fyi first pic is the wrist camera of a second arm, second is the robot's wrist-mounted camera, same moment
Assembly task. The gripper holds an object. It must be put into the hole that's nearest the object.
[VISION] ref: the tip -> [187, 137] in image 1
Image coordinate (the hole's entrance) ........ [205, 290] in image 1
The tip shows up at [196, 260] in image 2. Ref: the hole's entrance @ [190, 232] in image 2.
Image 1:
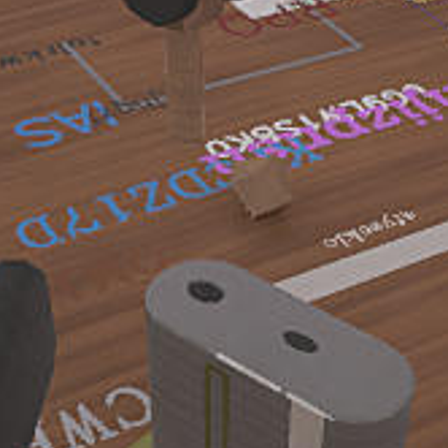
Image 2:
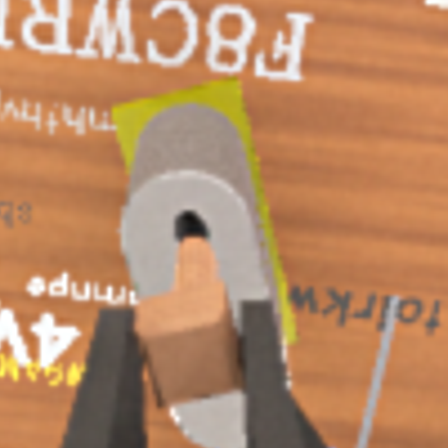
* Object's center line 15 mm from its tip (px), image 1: [183, 58]
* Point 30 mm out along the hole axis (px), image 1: [206, 150]
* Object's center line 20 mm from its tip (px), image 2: [193, 318]
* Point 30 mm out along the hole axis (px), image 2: [187, 313]
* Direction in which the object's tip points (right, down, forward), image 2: [0.04, -0.42, 0.91]
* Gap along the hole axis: 28.3 mm
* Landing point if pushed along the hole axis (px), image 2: [198, 189]
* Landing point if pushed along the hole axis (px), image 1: [188, 268]

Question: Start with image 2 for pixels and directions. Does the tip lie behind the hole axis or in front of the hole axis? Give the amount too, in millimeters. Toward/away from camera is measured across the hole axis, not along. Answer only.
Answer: 7.2 mm in front

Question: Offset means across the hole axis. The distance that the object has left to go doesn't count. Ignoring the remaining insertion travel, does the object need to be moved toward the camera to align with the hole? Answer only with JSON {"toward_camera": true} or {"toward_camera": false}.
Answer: {"toward_camera": false}

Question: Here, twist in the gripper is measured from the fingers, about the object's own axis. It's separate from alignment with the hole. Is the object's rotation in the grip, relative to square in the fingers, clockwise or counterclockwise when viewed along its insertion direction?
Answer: Counterclockwise

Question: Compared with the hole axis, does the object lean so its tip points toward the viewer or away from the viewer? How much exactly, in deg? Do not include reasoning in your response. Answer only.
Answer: 3.4° away

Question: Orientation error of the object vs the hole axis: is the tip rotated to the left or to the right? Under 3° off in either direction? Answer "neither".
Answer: neither

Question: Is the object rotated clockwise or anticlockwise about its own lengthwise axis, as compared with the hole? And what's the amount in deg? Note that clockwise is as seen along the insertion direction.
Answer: 0.7° anticlockwise
